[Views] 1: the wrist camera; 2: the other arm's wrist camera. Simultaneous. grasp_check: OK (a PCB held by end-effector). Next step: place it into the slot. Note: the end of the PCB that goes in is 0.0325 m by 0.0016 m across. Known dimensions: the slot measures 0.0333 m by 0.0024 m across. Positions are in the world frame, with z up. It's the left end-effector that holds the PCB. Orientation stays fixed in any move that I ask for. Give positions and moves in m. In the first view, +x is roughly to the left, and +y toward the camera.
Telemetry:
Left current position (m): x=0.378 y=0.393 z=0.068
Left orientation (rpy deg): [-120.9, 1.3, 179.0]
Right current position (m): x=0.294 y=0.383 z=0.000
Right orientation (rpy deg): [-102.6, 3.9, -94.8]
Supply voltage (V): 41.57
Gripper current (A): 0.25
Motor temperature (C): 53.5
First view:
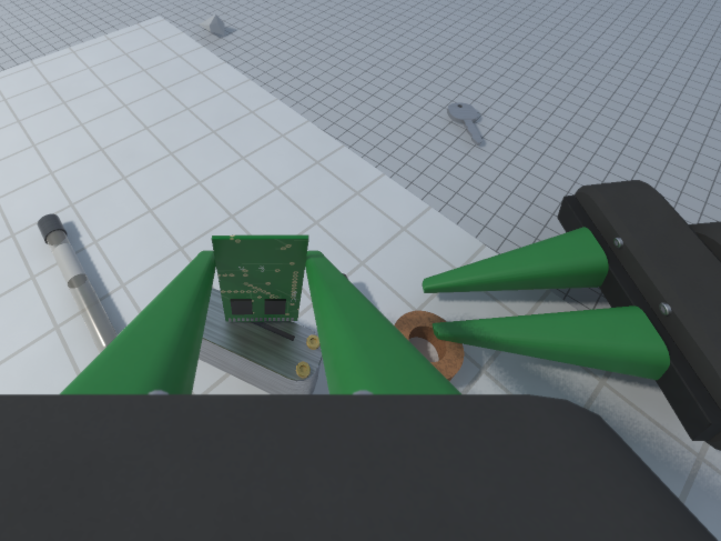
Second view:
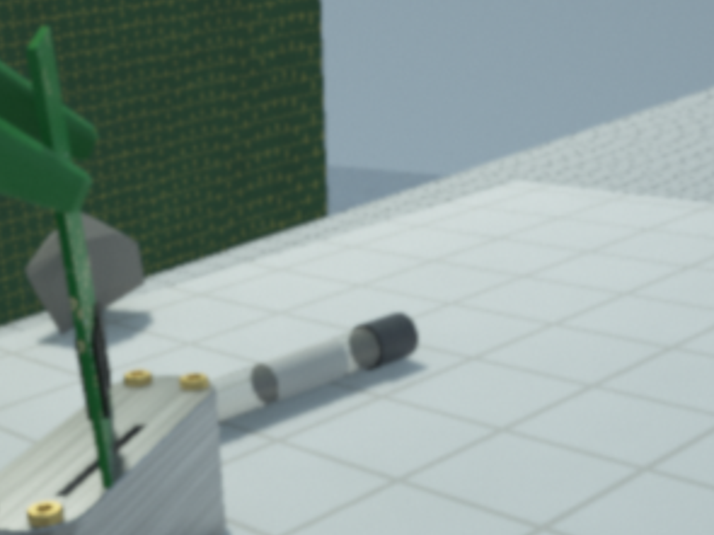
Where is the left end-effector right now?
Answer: x=0.378 y=0.393 z=0.068
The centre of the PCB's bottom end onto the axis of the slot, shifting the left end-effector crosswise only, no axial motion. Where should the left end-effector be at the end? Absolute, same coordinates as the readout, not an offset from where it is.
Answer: x=0.379 y=0.394 z=0.068
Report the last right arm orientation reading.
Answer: [-102.6, 3.9, -94.8]
